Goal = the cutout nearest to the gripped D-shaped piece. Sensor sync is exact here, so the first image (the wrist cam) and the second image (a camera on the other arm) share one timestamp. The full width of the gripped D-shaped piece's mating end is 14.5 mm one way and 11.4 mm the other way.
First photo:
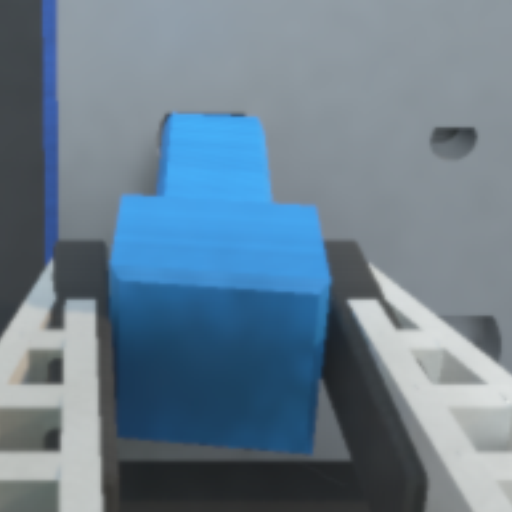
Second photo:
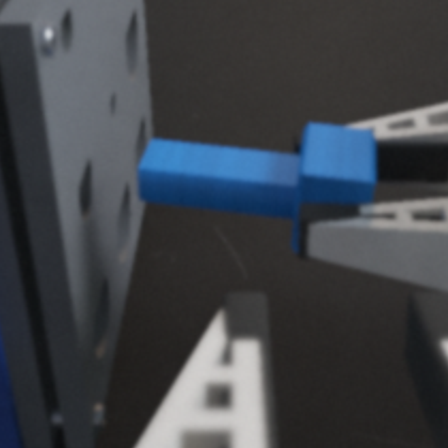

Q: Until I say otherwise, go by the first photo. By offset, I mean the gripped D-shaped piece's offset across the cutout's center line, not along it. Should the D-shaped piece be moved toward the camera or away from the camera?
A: away from the camera
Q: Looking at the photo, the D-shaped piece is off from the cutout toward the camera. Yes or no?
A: Yes
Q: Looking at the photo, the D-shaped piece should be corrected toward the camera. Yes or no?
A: No
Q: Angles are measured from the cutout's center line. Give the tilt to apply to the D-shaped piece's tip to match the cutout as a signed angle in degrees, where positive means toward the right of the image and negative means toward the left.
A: -8°
